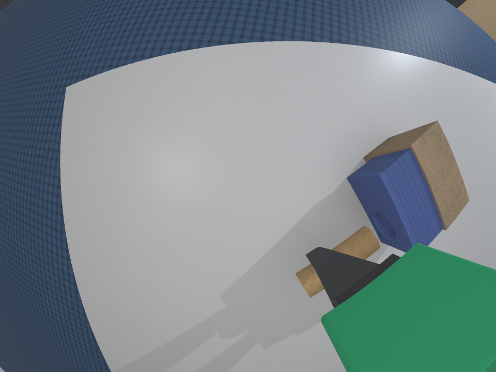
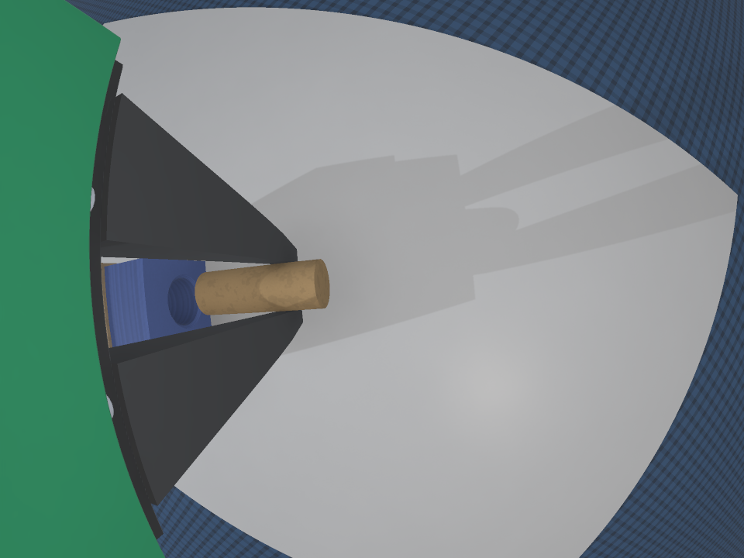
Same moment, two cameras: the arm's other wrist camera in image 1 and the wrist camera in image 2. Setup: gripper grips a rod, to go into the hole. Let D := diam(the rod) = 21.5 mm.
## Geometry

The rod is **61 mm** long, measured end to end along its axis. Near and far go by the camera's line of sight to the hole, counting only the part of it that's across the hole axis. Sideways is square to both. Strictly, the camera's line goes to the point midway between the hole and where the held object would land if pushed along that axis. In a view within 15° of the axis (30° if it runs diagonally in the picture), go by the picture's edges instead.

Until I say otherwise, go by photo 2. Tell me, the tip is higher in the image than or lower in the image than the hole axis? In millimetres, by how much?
higher, 2.7 mm
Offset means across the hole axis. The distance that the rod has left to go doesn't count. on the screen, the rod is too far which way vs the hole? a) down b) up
b
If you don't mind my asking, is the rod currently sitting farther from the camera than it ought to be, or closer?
farther
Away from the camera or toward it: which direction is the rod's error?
Away from the camera.
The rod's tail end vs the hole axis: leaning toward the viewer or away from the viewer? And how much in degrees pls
away, 0.3 deg
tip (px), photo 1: (370, 237)
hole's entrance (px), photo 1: (383, 226)
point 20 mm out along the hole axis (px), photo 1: (364, 242)
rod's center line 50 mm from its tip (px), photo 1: (316, 277)
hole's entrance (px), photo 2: (185, 301)
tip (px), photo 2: (208, 293)
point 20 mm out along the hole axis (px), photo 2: (216, 298)
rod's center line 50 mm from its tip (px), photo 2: (298, 285)
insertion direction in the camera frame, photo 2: [-0.98, 0.10, 0.16]
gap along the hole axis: 11.9 mm
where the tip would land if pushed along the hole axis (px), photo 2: (190, 295)
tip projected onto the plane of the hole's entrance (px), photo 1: (382, 228)
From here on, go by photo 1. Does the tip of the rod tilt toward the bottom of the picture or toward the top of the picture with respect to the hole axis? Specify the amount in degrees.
down, 0.9 deg
